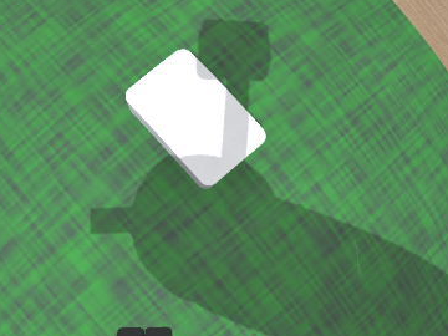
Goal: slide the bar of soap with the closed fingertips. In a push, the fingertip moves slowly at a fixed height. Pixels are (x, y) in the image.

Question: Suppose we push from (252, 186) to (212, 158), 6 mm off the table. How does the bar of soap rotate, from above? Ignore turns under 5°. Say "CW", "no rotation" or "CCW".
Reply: CW
